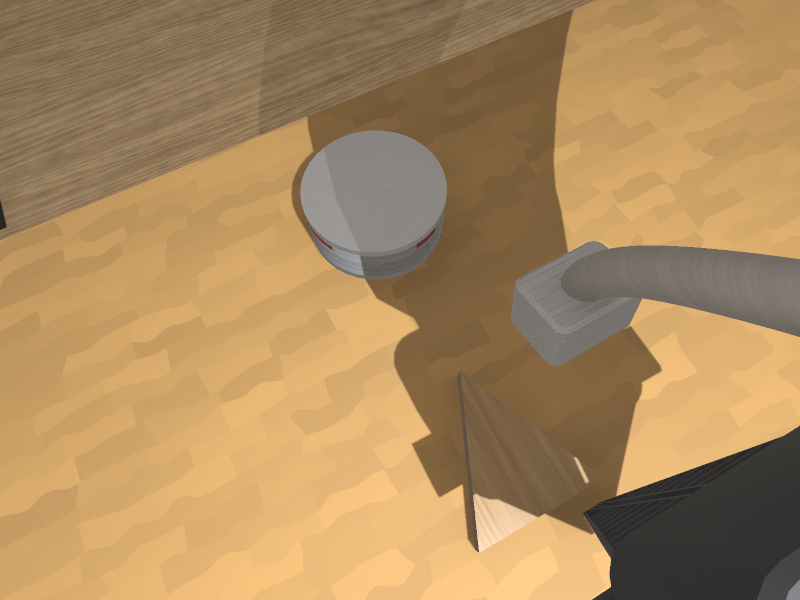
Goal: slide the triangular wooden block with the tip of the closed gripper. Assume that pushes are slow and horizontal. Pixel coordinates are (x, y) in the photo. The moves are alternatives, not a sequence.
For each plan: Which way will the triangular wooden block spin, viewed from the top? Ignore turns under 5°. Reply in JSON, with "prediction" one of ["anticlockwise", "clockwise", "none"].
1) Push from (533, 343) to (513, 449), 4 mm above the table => {"prediction": "none"}
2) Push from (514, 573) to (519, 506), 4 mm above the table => {"prediction": "none"}
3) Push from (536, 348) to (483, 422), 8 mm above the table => {"prediction": "anticlockwise"}
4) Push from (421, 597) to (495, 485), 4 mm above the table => {"prediction": "anticlockwise"}
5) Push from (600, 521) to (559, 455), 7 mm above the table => {"prediction": "anticlockwise"}
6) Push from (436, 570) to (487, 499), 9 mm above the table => {"prediction": "anticlockwise"}
